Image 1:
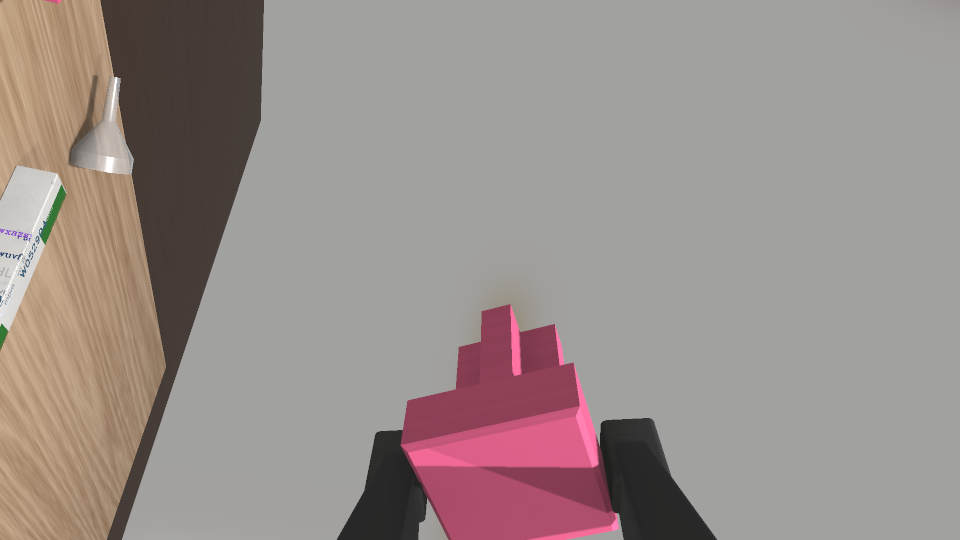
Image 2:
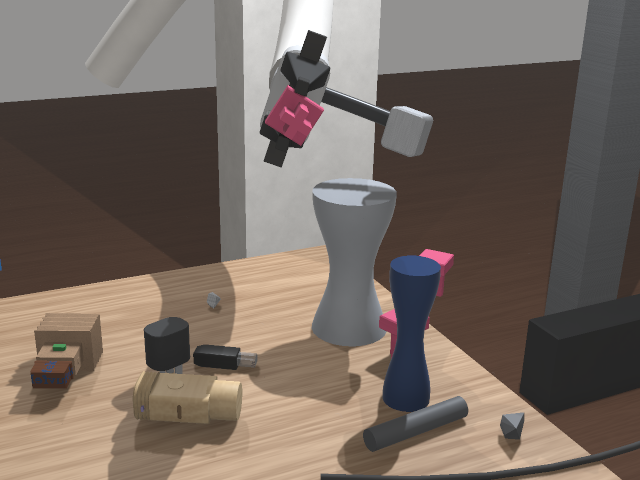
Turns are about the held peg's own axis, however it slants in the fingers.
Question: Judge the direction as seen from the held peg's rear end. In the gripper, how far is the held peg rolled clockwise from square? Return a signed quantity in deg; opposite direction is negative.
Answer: -14
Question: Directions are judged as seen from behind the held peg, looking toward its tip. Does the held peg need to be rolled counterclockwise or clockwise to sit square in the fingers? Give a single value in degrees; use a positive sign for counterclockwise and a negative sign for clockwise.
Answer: -14
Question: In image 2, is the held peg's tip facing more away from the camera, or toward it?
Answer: toward
